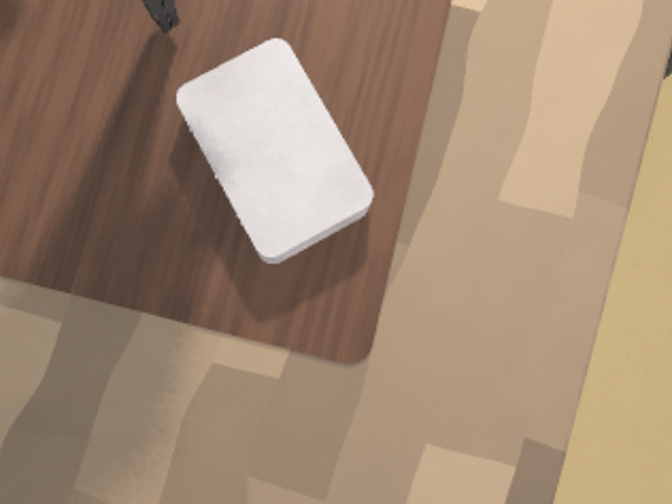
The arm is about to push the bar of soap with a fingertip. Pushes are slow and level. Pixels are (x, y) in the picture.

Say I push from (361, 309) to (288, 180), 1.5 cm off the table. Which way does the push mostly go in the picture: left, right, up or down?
up

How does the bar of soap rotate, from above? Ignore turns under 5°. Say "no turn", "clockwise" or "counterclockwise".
no turn
